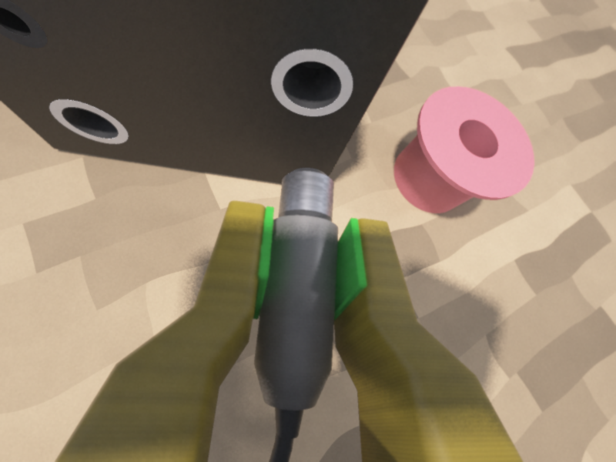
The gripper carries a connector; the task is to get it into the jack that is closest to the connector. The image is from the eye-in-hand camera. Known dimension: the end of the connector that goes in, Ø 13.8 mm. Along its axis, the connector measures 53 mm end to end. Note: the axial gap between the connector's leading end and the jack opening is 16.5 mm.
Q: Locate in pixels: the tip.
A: [308, 176]

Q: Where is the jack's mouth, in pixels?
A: [311, 87]

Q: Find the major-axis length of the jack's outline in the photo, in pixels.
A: 59 px

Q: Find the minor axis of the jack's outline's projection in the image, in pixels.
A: 48 px

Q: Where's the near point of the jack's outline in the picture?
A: [313, 61]

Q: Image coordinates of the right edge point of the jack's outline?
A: [341, 89]

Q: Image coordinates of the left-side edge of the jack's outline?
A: [282, 85]

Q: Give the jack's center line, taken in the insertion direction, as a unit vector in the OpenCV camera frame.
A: [0.06, -0.95, 0.32]

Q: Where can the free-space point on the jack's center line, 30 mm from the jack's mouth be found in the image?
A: [303, 201]

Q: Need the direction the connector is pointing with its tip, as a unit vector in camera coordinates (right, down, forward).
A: [0.08, -0.96, 0.28]

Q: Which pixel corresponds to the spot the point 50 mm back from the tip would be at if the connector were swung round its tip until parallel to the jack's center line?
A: [294, 388]

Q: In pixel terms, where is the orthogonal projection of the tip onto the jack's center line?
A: [307, 145]

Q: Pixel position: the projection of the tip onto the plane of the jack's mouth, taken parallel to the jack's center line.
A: [312, 125]

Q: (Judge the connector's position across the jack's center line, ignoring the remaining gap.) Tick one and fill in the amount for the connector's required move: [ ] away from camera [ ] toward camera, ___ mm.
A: Toward camera, 14 mm

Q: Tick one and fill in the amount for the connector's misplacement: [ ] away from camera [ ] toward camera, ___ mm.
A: Away from camera, 14 mm

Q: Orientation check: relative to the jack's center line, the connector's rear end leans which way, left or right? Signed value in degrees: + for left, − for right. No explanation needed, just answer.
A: 0.8

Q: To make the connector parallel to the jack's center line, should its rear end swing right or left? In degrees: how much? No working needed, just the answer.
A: right, 0.8°

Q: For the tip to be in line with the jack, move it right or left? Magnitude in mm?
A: left, 1 mm

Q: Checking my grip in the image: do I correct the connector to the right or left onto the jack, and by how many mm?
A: Left, 1 mm

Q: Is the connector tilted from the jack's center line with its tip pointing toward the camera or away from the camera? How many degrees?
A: toward, 2.2°

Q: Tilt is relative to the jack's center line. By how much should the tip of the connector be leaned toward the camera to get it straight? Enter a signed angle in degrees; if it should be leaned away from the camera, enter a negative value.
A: -2.2°
